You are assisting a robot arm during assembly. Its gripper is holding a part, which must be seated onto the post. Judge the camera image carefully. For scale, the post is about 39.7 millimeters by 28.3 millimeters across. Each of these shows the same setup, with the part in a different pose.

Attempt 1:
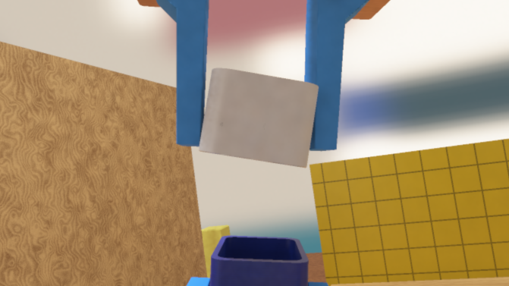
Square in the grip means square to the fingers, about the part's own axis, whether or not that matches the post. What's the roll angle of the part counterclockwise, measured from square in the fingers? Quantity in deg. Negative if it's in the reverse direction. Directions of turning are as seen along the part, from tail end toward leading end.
0
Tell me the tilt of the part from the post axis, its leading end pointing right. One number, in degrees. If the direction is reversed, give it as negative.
-7
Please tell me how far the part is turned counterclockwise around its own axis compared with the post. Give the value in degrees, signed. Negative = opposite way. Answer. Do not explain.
5
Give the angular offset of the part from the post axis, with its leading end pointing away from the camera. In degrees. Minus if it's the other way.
0
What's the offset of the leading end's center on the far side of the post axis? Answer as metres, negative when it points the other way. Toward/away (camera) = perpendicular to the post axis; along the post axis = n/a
-0.001

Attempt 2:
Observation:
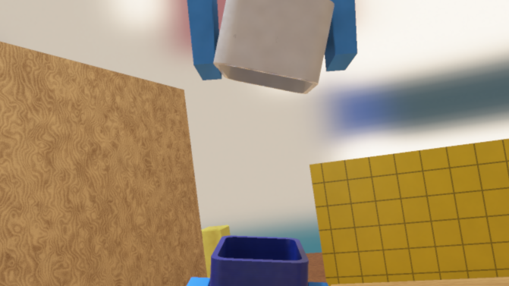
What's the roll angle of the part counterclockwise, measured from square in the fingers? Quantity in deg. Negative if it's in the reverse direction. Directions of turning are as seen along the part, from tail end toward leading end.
-1
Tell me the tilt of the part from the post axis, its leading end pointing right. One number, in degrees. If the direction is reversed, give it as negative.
-10
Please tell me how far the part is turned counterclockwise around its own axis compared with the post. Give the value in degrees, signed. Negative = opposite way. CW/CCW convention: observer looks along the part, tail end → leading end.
0
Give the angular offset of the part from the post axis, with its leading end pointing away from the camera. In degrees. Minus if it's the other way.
5
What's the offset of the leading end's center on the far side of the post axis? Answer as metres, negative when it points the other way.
0.000

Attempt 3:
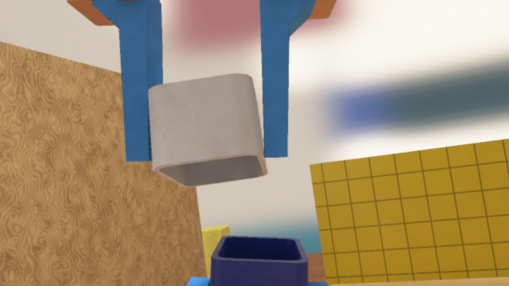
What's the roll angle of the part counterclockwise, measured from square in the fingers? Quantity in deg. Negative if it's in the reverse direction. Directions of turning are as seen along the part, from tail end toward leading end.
-3
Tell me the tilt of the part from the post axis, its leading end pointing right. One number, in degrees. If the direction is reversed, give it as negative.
9
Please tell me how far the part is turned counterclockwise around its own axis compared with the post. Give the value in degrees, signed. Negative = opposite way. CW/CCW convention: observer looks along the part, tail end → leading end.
-3
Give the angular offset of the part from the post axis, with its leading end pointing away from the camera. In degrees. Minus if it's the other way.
-12
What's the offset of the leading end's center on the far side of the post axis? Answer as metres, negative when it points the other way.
-0.002

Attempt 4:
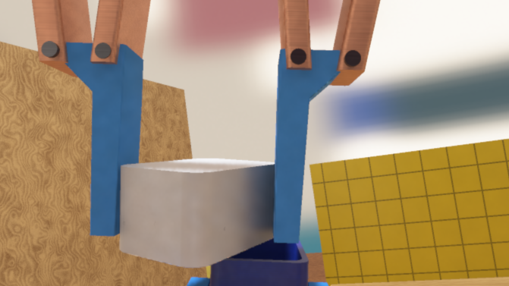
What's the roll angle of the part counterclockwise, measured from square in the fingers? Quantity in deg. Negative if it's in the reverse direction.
-31
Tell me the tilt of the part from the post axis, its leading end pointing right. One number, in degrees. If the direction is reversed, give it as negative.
1
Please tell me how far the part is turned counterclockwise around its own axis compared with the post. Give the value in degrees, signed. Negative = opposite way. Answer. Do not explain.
-31
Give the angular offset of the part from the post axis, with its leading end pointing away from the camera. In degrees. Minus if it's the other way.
4
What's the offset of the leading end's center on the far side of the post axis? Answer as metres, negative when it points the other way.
-0.007

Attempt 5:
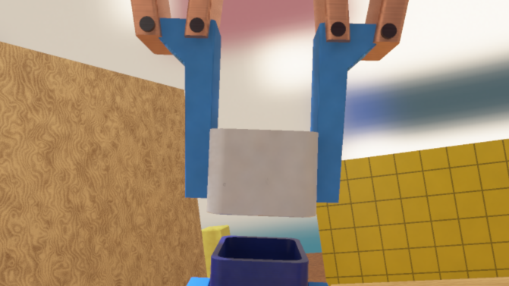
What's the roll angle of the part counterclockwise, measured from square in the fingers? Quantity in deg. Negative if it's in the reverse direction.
0
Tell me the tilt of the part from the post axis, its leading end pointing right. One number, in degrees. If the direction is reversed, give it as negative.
0
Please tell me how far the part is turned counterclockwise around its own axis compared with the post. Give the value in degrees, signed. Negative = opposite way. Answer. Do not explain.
0
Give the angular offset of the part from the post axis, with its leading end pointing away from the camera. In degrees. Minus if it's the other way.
0
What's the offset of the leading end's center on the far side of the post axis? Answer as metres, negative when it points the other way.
0.000

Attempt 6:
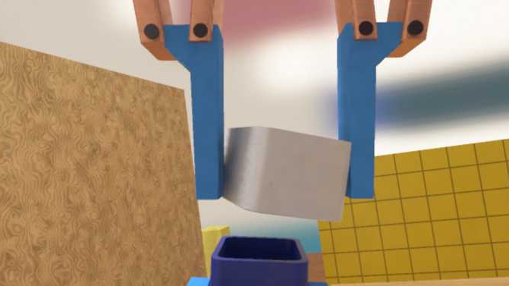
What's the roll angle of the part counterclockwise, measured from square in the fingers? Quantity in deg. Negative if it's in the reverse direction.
20
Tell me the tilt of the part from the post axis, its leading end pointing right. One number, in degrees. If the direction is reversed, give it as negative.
-7
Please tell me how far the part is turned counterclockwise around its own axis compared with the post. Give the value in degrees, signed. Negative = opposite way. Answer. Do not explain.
20
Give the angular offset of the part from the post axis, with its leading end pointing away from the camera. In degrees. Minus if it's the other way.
0
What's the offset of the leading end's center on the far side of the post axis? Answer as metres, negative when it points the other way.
0.003

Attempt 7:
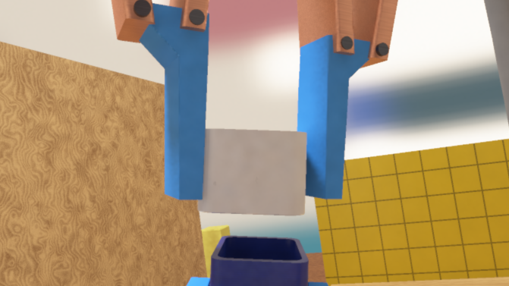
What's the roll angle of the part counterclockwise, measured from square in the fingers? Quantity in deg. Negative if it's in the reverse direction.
-24
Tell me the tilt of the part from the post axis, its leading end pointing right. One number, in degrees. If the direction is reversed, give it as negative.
0
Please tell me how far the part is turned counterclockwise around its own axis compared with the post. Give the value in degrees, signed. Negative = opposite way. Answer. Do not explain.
1
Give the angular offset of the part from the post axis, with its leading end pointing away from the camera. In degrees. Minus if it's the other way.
0
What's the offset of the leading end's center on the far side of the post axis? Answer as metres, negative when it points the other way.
0.002

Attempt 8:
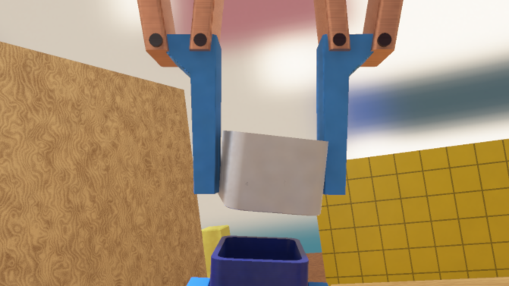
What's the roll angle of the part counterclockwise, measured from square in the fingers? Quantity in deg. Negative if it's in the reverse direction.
11
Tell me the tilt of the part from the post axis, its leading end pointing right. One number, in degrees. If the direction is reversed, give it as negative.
-4
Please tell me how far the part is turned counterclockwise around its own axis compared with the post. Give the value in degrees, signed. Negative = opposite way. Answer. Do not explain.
11
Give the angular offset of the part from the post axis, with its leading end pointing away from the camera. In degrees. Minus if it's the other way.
3
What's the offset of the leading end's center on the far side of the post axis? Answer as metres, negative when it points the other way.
0.015
